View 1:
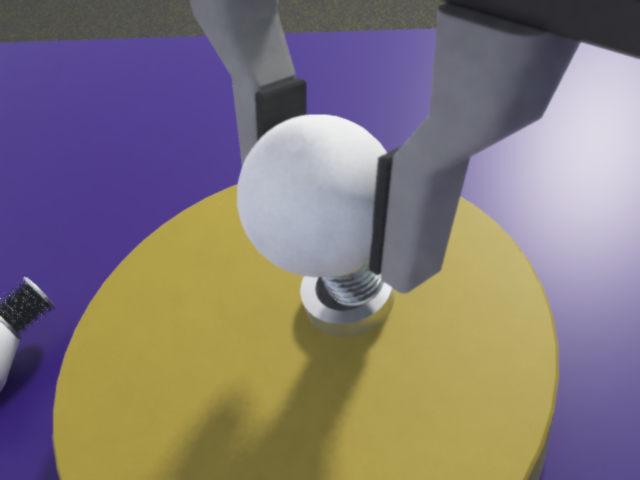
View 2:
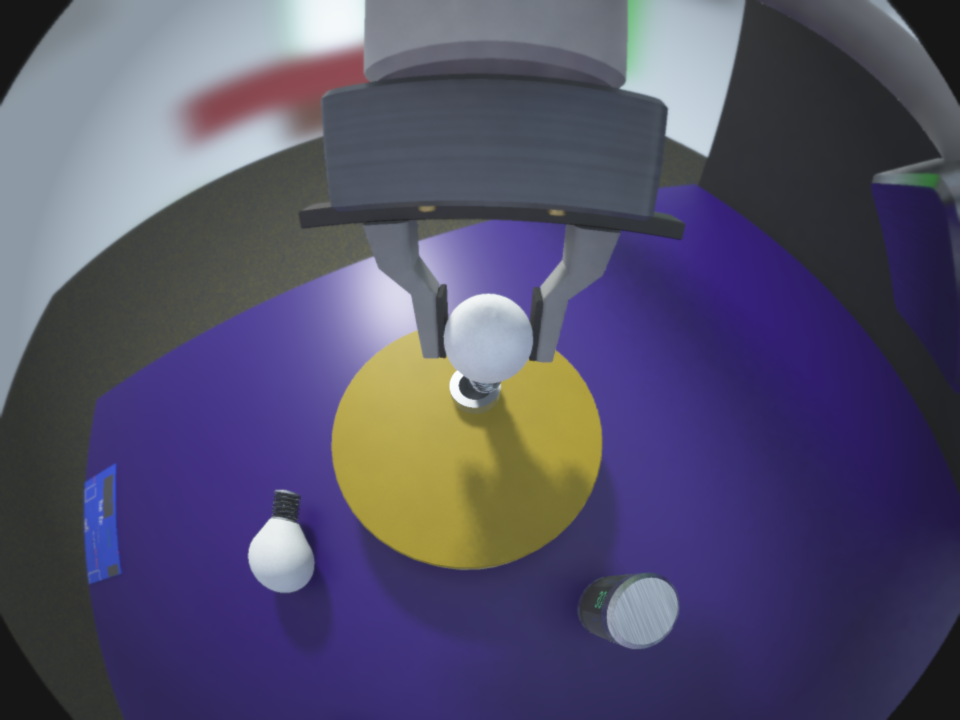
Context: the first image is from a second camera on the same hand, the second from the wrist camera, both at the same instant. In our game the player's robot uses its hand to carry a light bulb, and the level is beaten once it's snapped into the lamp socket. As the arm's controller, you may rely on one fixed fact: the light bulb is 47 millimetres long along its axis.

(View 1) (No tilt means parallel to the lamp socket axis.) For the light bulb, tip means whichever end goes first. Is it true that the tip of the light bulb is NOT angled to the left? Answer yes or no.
yes
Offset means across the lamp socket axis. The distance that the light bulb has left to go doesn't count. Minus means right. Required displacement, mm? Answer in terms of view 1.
2.7 mm
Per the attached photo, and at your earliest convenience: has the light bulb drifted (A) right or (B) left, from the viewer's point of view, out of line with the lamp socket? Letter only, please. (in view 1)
A
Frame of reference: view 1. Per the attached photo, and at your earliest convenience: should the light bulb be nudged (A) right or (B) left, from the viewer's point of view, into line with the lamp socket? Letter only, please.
B
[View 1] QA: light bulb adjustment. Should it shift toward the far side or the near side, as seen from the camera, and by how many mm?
Far side, 3.6 mm
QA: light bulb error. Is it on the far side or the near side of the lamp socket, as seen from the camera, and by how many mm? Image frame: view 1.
Near side, 3.6 mm
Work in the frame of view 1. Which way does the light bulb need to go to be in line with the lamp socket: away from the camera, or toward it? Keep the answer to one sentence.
It needs to go away from the camera.
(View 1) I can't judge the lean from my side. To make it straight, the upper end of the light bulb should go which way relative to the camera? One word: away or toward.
away
